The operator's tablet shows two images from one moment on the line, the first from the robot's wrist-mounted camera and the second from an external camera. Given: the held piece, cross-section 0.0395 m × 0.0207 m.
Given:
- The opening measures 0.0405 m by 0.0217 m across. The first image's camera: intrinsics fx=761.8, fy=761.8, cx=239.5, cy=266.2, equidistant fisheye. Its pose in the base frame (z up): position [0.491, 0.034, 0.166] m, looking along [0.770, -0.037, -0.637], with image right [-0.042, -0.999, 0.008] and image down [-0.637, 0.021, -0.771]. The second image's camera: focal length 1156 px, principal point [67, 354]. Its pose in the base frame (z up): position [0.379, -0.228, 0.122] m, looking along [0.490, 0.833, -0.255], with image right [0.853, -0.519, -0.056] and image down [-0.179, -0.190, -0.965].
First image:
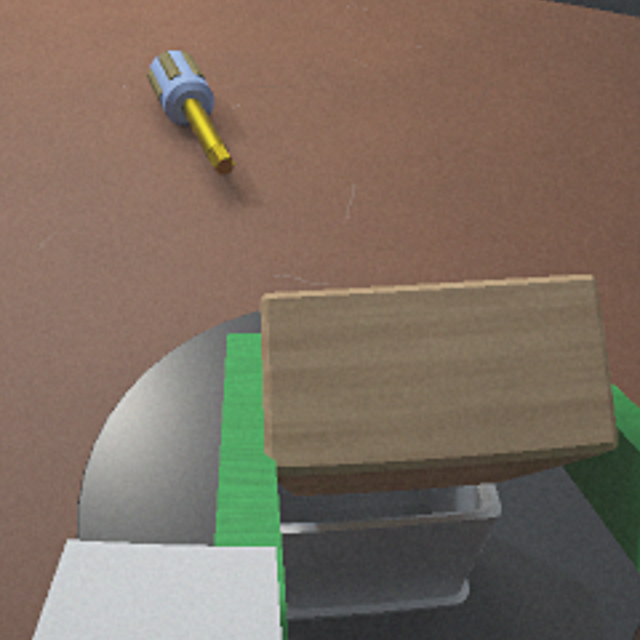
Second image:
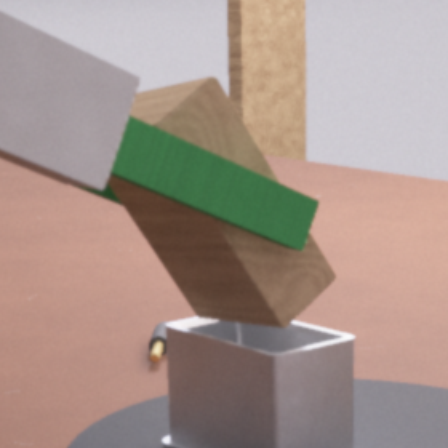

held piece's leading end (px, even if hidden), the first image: [395, 435]
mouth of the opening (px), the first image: [373, 466]
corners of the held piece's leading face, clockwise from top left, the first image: [292, 391], [489, 379], [497, 478], [296, 491]
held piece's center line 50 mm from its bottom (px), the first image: [430, 388]
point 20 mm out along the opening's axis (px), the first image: [389, 399]
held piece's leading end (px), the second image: [265, 300]
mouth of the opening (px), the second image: [256, 330]
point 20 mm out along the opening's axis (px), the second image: [255, 256]
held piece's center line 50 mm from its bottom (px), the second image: [165, 143]
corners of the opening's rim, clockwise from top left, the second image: [177, 324], [239, 311], [340, 336], [276, 351]
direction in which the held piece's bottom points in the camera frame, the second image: [0.55, 0.76, 0.35]
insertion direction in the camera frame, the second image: [0.06, 0.97, 0.26]
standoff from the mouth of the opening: 8.5 mm
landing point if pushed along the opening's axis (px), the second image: [265, 331]
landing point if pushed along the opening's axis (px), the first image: [388, 462]
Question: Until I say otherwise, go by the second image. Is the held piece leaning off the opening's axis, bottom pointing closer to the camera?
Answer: no
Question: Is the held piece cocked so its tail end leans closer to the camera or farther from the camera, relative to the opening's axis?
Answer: closer
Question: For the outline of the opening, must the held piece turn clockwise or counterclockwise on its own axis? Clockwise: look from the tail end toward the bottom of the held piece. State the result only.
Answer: counterclockwise
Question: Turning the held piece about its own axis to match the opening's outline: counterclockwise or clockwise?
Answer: counterclockwise
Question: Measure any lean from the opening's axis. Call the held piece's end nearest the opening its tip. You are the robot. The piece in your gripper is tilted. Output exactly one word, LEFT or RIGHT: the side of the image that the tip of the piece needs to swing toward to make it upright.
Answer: LEFT
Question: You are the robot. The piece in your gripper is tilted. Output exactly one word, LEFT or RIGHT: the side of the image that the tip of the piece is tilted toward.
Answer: RIGHT
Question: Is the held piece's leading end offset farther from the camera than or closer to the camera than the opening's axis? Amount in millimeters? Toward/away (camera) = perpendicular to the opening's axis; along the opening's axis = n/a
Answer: closer, 1.8 mm
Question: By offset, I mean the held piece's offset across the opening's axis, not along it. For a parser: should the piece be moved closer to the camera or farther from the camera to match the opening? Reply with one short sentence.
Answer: It should be moved farther from the camera.
